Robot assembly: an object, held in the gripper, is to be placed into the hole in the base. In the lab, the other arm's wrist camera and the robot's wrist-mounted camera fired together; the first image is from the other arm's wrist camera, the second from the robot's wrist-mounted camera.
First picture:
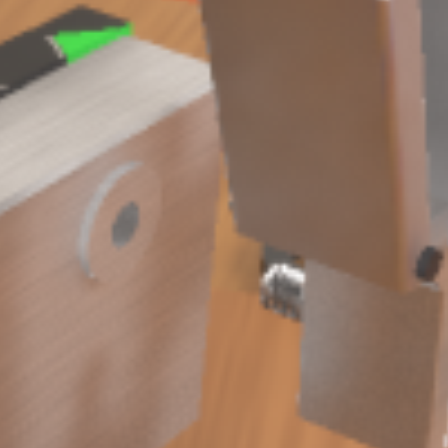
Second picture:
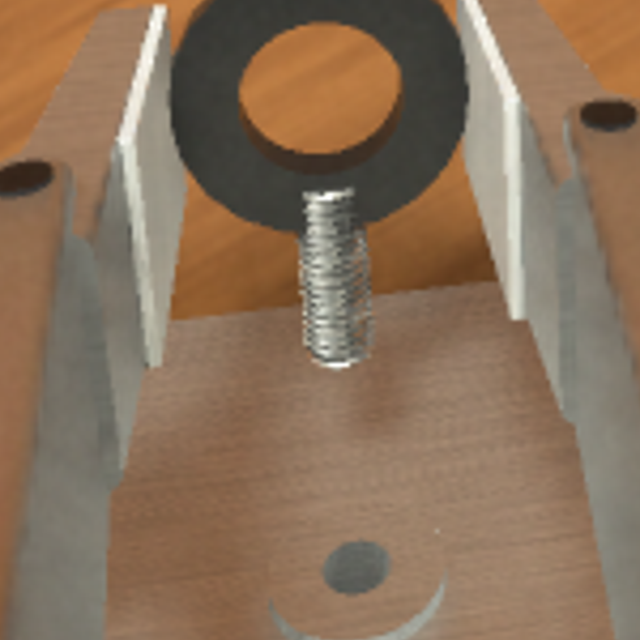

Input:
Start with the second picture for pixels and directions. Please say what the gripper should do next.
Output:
Swing the object's back end 3 deg farther from the camera, pivoting on its tip. Then slide it straight in.
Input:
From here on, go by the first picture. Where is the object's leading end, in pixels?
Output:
[271, 285]
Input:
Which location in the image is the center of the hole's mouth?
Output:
[125, 224]
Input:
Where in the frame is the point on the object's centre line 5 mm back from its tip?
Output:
[297, 295]
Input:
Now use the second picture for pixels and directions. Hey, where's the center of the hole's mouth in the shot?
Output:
[356, 566]
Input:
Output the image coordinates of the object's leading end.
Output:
[340, 347]
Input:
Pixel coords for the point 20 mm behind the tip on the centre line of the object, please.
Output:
[328, 191]
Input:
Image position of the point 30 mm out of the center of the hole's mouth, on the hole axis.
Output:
[340, 343]
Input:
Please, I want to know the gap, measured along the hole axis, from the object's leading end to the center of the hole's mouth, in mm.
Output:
29.5
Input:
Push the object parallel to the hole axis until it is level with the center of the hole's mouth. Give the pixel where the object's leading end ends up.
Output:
[356, 566]
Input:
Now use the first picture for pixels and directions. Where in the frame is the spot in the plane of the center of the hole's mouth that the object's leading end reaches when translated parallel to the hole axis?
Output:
[125, 224]
